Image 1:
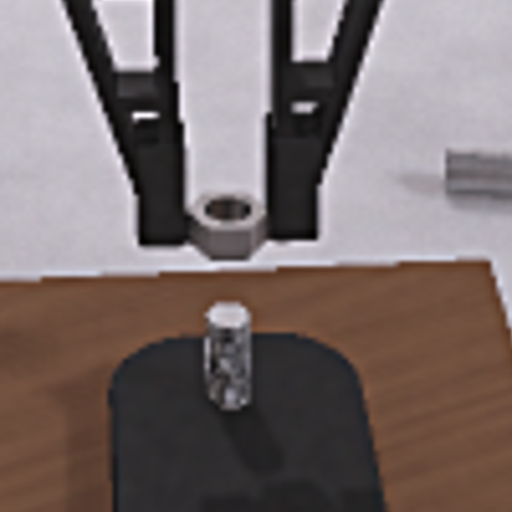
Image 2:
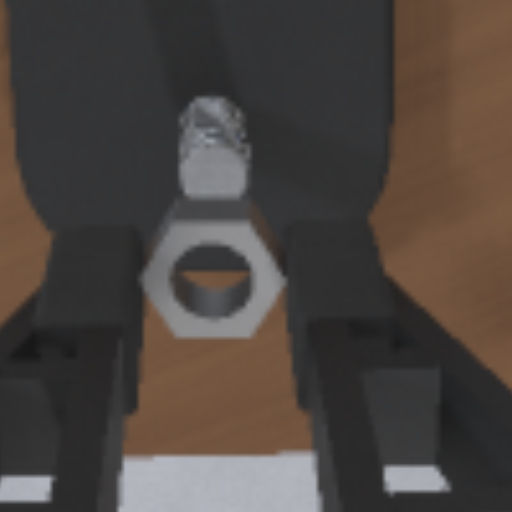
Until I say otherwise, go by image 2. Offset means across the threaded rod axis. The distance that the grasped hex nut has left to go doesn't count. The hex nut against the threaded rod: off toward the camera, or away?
away
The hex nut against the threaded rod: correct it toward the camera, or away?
toward the camera
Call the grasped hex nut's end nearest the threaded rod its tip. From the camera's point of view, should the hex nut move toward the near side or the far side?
Toward the near side.
